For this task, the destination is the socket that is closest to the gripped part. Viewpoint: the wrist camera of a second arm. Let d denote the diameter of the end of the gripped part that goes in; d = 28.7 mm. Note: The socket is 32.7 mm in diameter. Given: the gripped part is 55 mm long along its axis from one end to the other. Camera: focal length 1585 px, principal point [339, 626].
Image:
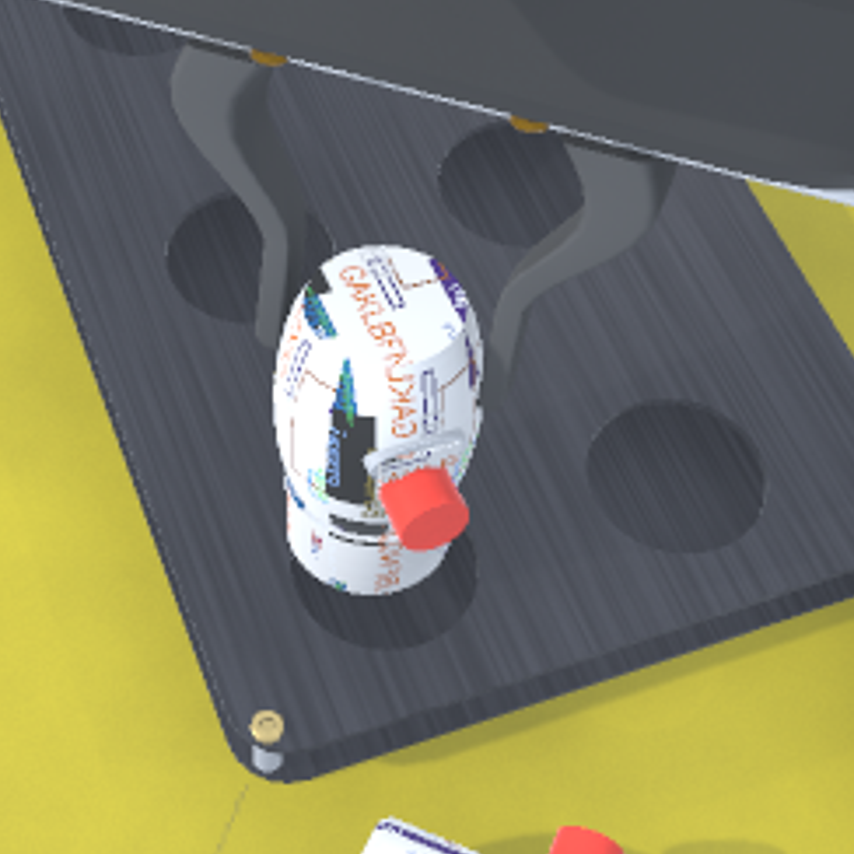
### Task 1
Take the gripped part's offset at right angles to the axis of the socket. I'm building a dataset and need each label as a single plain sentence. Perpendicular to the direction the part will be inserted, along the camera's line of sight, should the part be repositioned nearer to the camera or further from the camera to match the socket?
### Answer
It should be repositioned nearer to the camera.

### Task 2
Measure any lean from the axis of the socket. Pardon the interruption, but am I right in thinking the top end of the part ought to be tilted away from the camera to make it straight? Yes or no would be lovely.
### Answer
No

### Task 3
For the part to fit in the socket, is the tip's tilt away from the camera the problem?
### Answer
No

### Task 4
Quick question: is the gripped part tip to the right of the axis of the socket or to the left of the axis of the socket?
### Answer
left
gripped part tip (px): [368, 529]
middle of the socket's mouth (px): [385, 564]
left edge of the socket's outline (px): [291, 554]
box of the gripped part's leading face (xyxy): [290, 468, 446, 594]
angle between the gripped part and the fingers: 17°
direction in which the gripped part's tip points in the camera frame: [-0.03, 0.54, 0.84]
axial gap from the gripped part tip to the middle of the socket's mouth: 2 mm
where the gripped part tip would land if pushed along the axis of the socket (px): [368, 534]
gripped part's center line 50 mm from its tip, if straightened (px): [386, 358]
